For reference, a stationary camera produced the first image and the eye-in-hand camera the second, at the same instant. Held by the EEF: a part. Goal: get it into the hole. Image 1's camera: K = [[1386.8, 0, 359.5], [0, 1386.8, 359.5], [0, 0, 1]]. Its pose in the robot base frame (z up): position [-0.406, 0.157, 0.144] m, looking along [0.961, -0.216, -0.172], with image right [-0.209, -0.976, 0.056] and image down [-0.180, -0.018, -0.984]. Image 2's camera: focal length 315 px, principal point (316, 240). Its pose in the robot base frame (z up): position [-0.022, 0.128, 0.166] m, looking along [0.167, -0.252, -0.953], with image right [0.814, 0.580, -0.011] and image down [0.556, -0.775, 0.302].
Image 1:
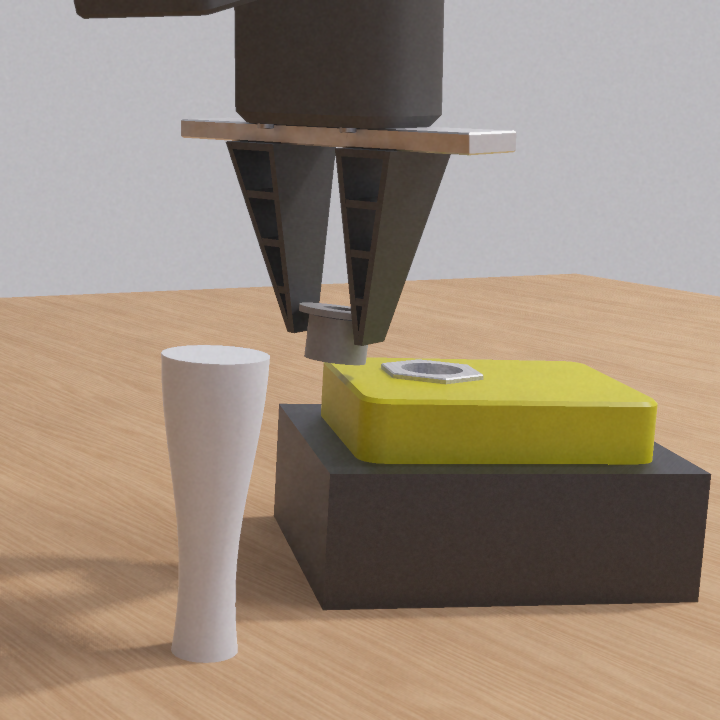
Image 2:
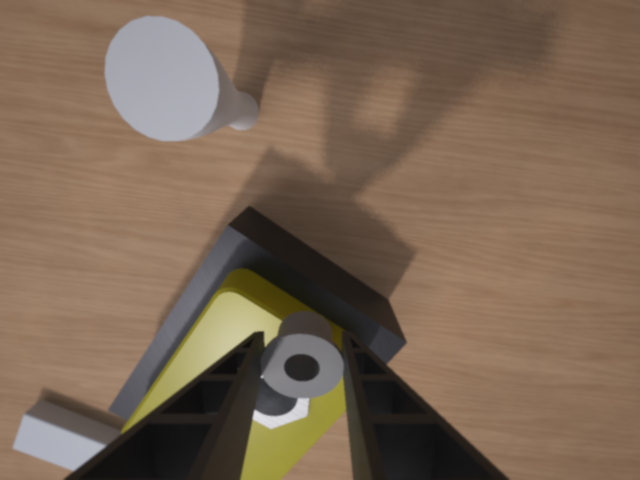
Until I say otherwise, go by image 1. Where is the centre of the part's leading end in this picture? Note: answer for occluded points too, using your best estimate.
(334, 359)
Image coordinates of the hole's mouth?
(431, 368)
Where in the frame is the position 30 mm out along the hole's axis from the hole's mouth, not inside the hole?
(437, 276)
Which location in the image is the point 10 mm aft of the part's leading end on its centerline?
(338, 328)
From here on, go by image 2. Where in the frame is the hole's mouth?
(272, 396)
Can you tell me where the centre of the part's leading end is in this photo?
(305, 333)
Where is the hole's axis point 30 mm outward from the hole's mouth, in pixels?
(259, 471)
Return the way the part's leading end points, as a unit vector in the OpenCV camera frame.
[0.03, -0.38, 0.92]
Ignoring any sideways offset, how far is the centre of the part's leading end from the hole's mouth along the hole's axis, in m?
0.0036 m
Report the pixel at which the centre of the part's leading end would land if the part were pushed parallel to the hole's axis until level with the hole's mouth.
(305, 328)
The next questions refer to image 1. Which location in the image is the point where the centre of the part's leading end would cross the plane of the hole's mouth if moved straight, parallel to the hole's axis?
(334, 371)
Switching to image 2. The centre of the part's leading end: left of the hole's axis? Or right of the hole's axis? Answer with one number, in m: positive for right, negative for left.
+0.0087
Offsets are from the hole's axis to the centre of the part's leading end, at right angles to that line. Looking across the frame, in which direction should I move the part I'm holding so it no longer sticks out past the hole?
To the left.
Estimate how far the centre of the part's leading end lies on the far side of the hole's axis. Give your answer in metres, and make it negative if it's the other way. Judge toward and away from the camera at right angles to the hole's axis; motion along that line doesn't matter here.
-0.0334
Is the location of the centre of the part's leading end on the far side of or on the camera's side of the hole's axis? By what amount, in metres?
camera's side, 0.0334 m
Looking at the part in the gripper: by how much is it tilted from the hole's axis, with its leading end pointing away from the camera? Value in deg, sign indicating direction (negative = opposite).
-5.1
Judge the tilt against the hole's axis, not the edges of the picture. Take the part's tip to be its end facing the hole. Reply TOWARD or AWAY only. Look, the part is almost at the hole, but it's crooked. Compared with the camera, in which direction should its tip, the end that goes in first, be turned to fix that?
AWAY
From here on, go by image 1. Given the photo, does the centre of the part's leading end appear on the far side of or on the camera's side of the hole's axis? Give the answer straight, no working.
camera's side
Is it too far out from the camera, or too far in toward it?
Too far in toward the camera, 15.3 mm.
